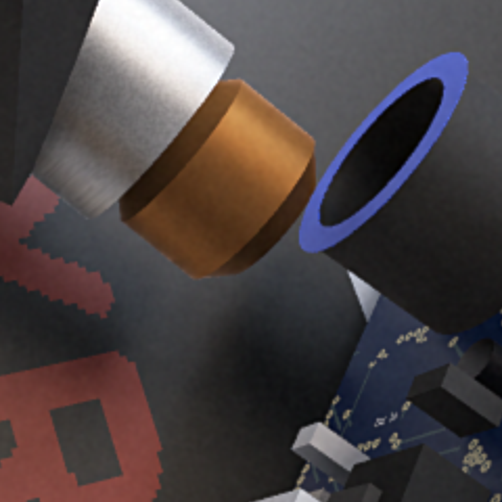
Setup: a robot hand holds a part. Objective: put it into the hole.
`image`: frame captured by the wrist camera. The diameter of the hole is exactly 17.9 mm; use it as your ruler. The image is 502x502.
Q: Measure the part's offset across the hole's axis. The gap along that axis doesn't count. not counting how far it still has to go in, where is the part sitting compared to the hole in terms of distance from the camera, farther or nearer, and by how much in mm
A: nearer, 4.2 mm

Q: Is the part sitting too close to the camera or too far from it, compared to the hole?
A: Too close

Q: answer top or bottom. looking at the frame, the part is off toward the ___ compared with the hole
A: bottom

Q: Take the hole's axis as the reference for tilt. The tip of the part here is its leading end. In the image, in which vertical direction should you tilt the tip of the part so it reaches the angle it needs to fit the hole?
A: Up
